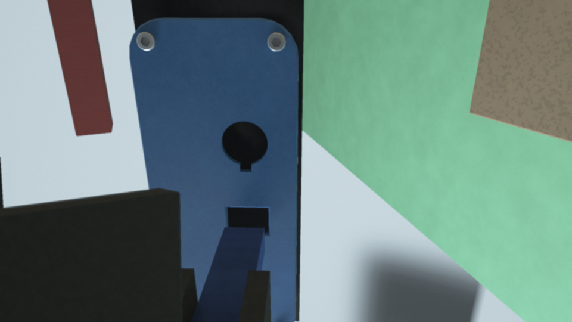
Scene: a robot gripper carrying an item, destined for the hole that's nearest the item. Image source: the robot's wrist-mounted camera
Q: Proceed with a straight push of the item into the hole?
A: Yes. It's lined up and straight, so guide it straight in.
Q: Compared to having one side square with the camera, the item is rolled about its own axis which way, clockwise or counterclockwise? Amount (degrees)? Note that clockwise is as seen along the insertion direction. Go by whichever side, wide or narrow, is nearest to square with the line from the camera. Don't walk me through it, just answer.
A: 14.4° counterclockwise
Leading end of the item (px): [244, 239]
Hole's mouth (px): [247, 221]
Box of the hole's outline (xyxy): [226, 207, 268, 234]
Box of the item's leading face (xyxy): [224, 227, 264, 251]
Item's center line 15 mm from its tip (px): [236, 273]
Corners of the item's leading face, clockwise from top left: [224, 227], [264, 228], [264, 251], [226, 250]
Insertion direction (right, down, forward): [0.05, -0.39, 0.92]
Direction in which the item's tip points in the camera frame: [0.05, -0.39, 0.92]
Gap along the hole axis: 10 mm
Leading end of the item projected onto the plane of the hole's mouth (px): [249, 221]
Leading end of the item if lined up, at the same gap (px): [243, 239]
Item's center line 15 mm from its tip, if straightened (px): [236, 273]
